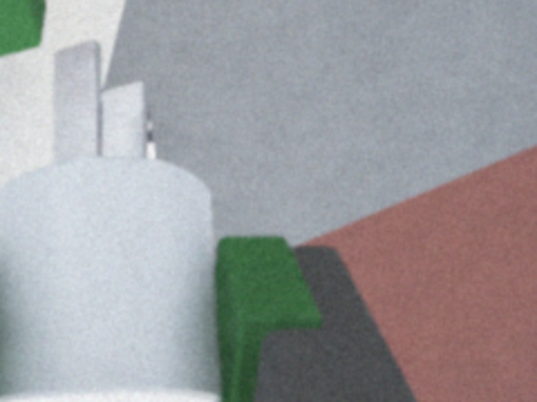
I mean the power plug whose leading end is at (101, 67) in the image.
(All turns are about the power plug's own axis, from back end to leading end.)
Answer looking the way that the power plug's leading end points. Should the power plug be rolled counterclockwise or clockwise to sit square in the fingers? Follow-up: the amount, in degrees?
Clockwise, 31.2°
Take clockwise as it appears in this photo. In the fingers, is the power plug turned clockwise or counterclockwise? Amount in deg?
Counterclockwise, 31.2°
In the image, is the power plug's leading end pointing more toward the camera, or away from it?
Away
